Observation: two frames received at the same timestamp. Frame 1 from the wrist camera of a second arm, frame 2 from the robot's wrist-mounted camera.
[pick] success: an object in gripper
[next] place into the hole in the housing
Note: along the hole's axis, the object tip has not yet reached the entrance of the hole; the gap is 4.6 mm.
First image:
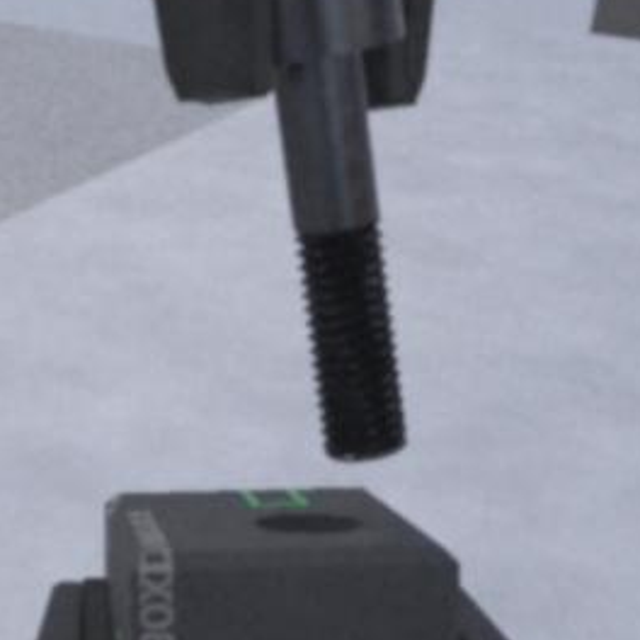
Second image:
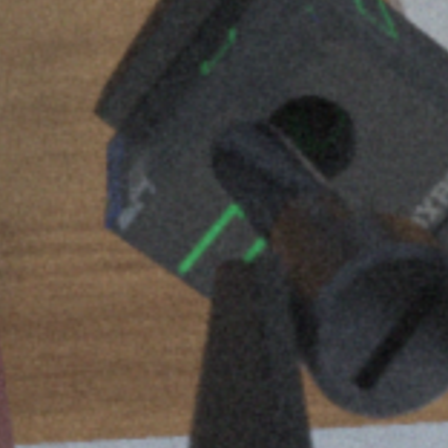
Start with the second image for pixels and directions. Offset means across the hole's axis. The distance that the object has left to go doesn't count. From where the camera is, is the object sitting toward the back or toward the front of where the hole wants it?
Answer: front
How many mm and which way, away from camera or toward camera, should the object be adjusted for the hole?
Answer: 1.8 mm away from the camera.
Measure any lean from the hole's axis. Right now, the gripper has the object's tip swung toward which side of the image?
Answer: Left
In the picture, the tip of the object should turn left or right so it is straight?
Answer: right
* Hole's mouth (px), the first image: (308, 523)
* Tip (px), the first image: (366, 449)
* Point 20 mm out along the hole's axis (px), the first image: (310, 222)
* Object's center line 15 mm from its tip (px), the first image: (338, 234)
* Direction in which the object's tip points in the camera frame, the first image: [0.17, 0.93, 0.32]
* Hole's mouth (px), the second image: (308, 141)
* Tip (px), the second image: (246, 154)
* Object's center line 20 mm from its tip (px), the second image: (332, 256)
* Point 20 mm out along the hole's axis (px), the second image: (334, 245)
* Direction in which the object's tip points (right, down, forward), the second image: [-0.29, -0.34, 0.89]
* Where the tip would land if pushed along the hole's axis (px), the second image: (243, 132)
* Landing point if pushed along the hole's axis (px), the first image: (365, 515)
